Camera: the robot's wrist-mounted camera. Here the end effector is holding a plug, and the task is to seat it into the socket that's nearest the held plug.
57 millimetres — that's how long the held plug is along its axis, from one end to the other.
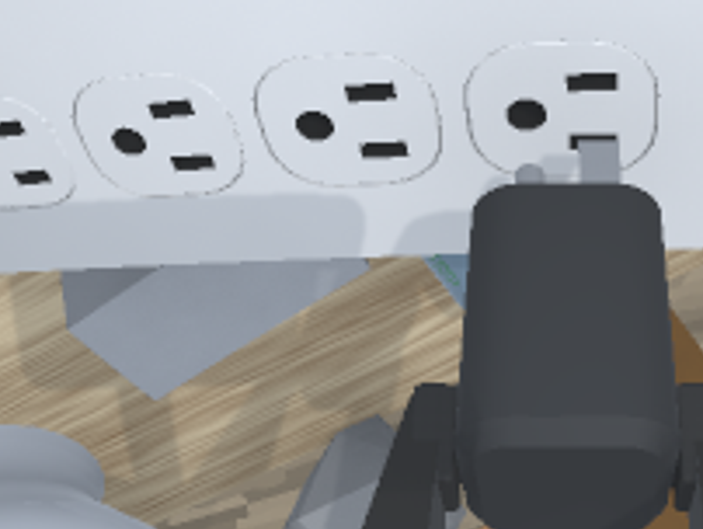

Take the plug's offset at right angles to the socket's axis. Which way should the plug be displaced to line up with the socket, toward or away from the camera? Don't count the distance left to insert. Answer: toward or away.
toward

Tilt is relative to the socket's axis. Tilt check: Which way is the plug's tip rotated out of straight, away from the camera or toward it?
The tip is rotated 2.2° toward the camera.

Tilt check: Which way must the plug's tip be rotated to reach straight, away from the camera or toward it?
The tip must be rotated 2.2° away from the camera.

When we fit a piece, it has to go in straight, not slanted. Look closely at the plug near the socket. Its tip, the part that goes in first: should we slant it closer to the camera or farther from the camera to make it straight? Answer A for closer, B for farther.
B
